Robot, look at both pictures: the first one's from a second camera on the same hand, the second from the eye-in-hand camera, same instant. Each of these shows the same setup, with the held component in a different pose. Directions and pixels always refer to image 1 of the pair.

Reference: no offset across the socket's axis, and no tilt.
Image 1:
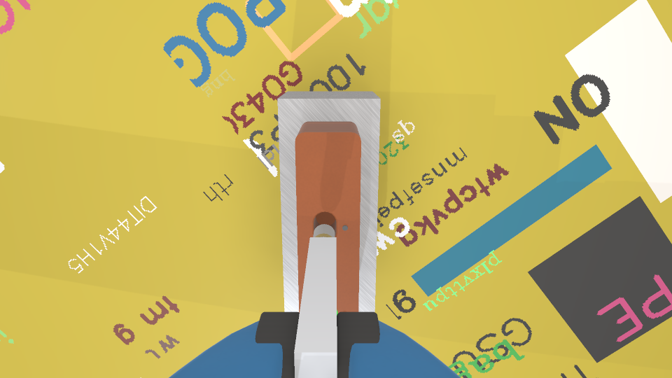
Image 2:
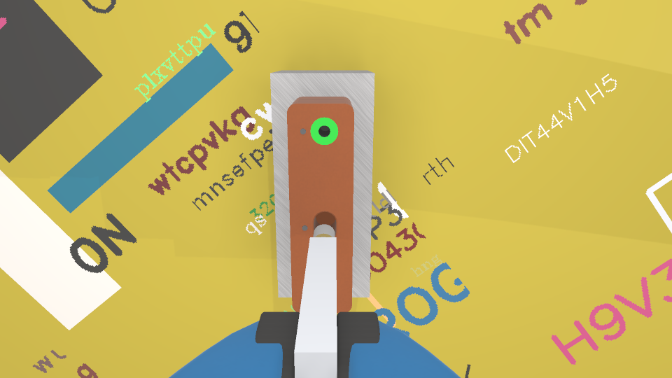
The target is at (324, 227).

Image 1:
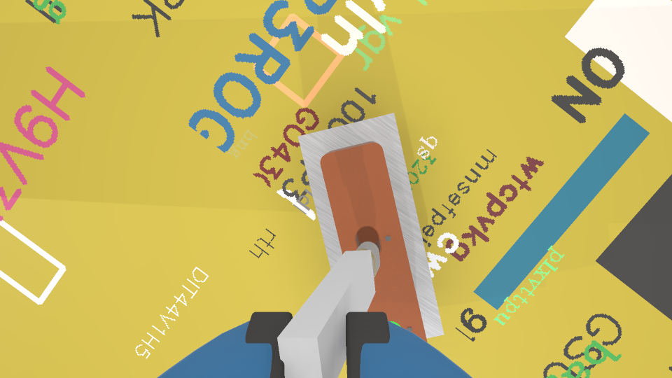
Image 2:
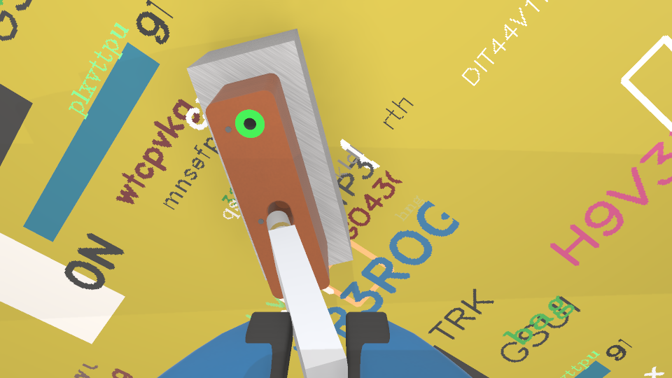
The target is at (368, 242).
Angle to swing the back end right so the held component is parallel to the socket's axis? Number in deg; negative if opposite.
11.4
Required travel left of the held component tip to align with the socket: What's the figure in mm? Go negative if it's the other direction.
0.6
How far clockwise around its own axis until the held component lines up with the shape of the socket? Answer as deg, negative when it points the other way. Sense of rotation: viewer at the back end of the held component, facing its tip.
-6.9
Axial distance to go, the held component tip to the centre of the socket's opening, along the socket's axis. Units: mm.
8.3 mm

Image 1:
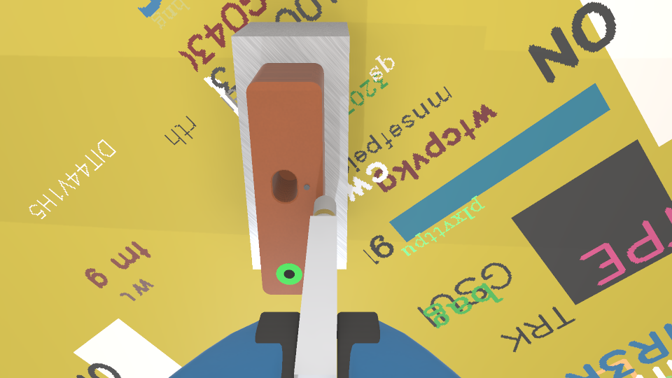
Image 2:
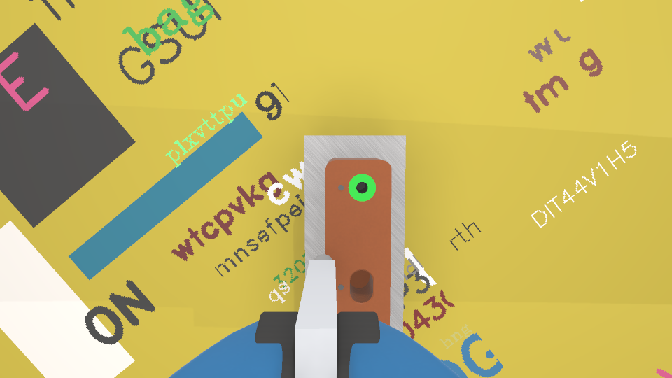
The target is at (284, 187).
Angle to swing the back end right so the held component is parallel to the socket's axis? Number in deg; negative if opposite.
0.2
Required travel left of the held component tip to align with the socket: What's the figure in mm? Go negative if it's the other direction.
14.5
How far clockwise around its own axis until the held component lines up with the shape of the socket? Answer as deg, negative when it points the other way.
0.0
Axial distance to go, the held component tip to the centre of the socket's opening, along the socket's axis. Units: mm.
0.3 mm
